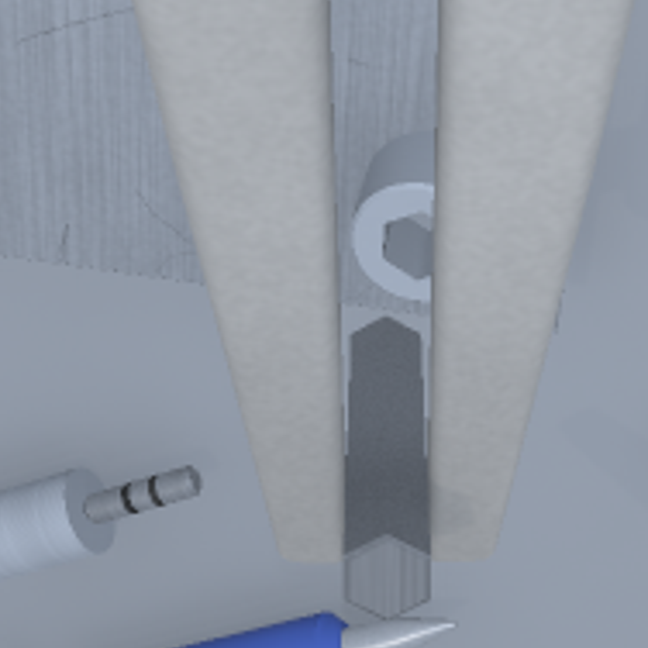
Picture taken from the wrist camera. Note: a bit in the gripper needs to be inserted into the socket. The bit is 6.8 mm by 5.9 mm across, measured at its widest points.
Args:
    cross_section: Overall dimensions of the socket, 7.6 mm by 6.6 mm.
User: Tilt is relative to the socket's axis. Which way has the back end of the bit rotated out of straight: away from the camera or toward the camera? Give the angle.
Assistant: Toward the camera, 15.9°
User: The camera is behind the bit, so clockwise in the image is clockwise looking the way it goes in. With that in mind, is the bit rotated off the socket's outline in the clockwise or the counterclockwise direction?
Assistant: It's rotated off in the counterclockwise direction.
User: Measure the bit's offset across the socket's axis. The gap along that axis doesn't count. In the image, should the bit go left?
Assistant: No
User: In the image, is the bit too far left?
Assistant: Yes
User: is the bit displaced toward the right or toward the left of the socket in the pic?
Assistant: toward the left
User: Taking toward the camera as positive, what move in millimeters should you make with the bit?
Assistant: -1.1 mm
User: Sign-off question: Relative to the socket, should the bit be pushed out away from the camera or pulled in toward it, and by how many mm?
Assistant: Out away from the camera, 1.1 mm
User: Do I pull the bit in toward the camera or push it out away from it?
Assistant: Push it out away from the camera, 1.1 mm.
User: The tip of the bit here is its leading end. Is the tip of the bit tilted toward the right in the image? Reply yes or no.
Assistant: no
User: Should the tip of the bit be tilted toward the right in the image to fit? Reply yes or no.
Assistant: yes
